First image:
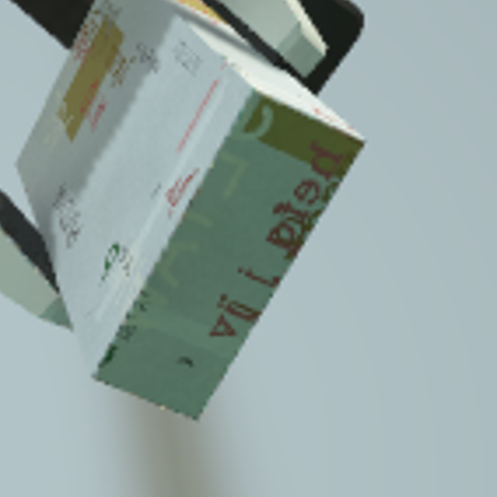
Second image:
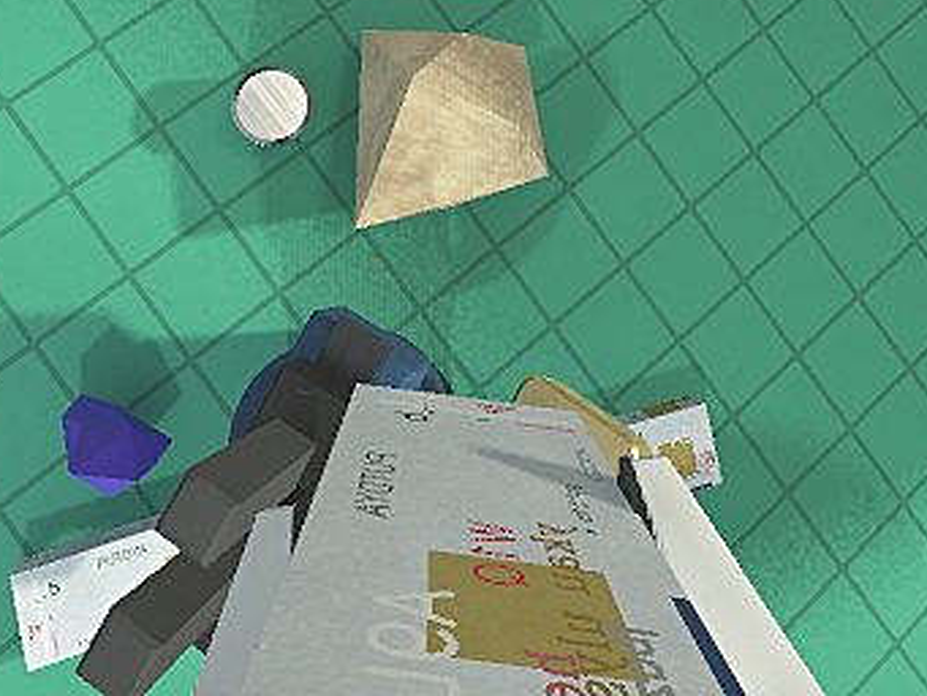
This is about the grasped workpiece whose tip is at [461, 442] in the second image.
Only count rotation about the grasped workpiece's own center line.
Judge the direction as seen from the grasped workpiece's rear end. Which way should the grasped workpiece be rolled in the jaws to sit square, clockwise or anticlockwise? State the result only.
anticlockwise

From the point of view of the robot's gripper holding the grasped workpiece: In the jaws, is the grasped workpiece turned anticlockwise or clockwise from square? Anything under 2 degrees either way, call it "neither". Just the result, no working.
clockwise

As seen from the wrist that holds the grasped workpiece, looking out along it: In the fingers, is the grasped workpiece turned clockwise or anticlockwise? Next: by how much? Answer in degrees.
clockwise, 14 degrees

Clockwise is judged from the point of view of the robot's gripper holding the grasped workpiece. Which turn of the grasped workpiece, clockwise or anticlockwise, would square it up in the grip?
anticlockwise
